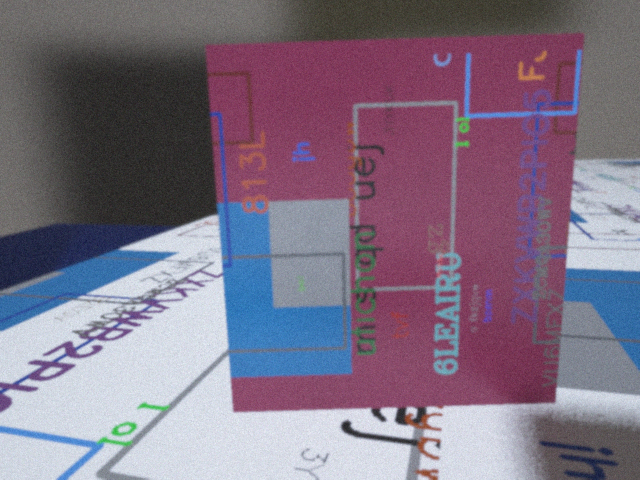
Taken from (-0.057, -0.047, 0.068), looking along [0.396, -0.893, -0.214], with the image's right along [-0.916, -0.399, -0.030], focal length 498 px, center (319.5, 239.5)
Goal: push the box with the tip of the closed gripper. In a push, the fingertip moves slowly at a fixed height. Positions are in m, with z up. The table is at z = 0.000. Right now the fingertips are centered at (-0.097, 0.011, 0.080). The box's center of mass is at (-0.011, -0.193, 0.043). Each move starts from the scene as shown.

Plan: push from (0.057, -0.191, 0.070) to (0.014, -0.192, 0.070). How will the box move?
It slides along with almost no turn.

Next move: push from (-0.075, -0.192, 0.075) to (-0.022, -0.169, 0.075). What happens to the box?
It slides, and turns clockwise by about 40° (seen from above).
